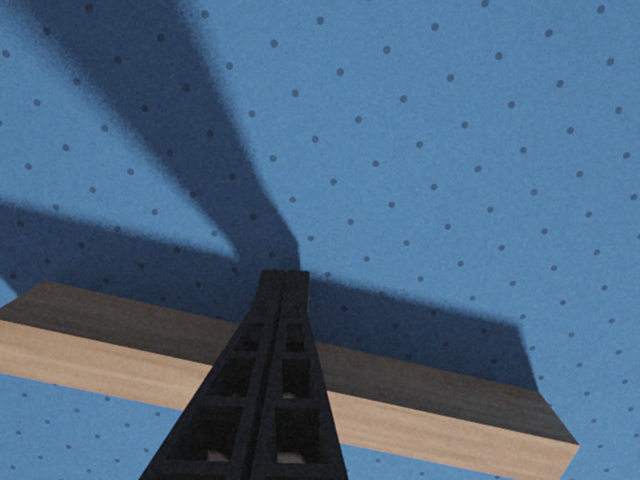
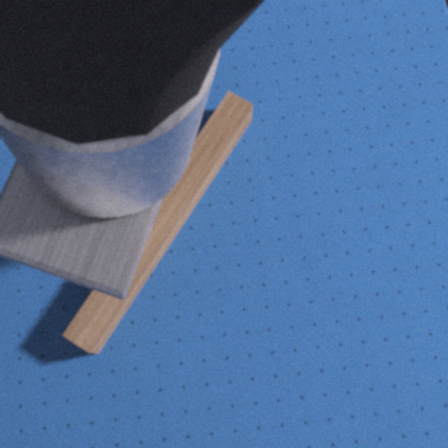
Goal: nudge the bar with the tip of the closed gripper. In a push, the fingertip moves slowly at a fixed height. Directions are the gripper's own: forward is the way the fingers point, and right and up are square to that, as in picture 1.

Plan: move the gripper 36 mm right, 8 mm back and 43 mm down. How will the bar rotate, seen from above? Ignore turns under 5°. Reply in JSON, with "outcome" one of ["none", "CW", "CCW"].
{"outcome": "CW"}

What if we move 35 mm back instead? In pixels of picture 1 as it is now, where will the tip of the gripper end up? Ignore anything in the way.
(272, 377)

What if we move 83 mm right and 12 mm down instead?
(536, 323)
